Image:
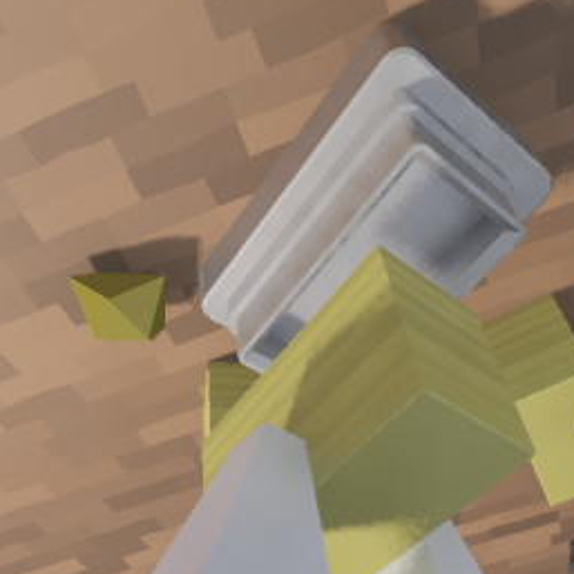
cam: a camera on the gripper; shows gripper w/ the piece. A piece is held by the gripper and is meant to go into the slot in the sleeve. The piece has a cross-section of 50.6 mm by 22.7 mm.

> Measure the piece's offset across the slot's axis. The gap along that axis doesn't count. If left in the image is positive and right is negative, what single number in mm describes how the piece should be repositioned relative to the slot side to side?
-12.4 mm
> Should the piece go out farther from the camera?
Yes
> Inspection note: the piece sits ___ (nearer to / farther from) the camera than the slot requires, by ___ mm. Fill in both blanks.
Nearer to, 9.7 mm
